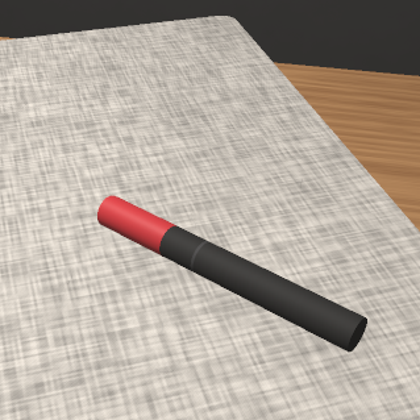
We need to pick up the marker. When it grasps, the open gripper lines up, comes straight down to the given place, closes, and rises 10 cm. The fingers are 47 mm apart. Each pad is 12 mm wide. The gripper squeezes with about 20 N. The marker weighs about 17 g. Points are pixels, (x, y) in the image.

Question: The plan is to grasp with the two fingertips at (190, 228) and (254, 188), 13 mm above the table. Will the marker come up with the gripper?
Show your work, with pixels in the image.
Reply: Way in: a finger hits the marker at (168, 227).
Answer: No
